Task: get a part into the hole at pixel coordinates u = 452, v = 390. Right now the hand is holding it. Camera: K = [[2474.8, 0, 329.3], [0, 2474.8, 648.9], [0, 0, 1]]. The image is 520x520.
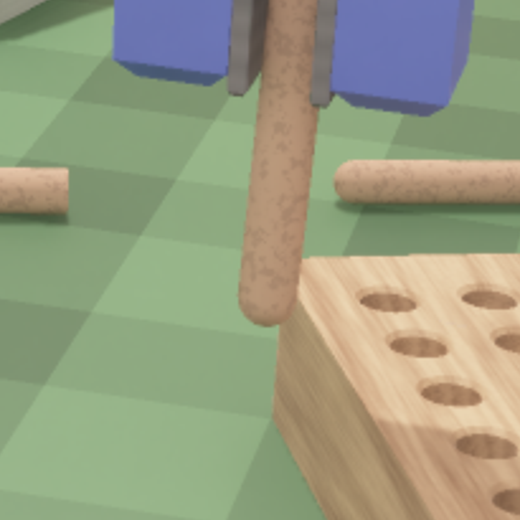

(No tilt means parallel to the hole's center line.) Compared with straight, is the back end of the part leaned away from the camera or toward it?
Away from the camera
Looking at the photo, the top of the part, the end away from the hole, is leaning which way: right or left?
right
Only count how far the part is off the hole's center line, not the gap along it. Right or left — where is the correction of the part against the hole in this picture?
Right
